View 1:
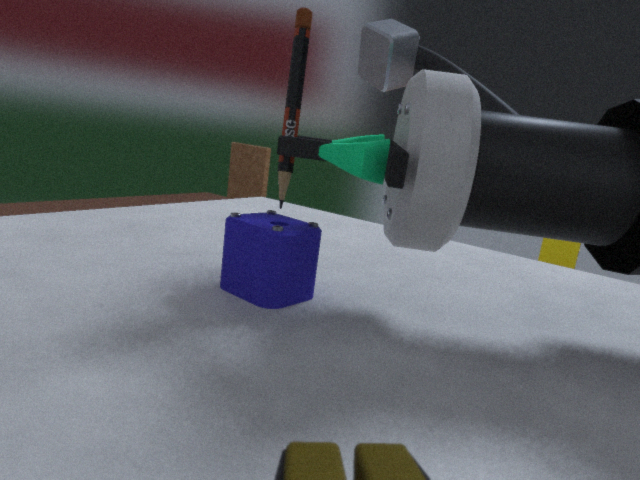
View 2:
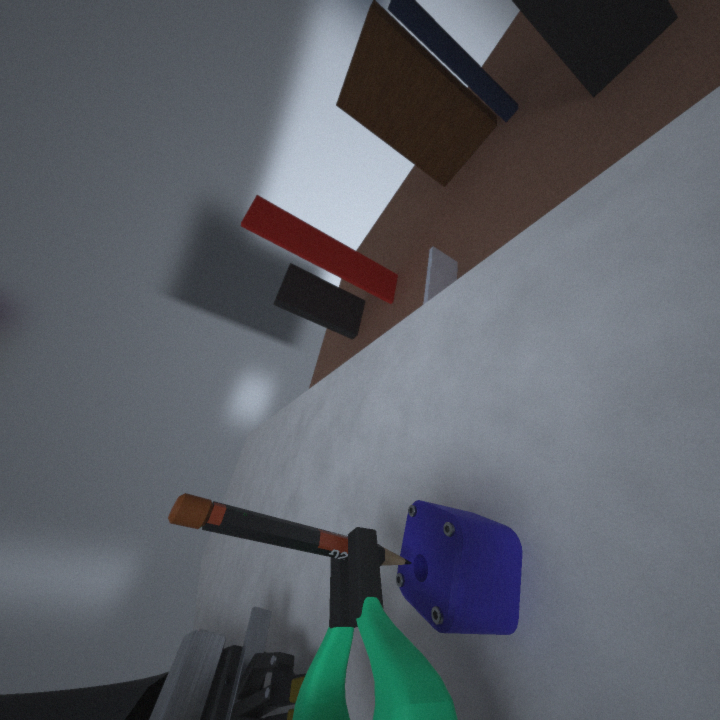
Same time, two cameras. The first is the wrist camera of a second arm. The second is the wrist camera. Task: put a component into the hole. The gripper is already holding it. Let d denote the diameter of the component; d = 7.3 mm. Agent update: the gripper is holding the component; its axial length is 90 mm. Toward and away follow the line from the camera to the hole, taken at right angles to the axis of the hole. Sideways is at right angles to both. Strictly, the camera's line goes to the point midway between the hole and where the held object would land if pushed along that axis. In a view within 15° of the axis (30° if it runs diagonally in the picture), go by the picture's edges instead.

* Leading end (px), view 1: [280, 209]
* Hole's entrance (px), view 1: [279, 223]
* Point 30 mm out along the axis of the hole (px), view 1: [286, 157]
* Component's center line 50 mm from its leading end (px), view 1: [294, 99]
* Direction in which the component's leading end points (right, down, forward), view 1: [-0.13, 0.99, 0.06]
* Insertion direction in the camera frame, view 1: [-0.13, 0.97, 0.22]
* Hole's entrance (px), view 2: [420, 567]
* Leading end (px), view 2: [410, 563]
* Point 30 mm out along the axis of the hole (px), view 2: [356, 559]
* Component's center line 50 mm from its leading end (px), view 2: [303, 537]
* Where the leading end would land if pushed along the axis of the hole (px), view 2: [423, 564]
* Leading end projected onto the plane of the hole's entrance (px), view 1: [279, 222]
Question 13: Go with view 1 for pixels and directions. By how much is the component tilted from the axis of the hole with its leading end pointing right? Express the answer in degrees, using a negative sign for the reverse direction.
-1
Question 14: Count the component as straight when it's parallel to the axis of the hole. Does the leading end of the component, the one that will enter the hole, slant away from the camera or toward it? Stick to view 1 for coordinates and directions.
toward
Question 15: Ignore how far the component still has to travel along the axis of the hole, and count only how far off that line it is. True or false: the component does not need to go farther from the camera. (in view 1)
True
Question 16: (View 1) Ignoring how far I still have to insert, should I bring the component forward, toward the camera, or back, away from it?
I should bring it forward.
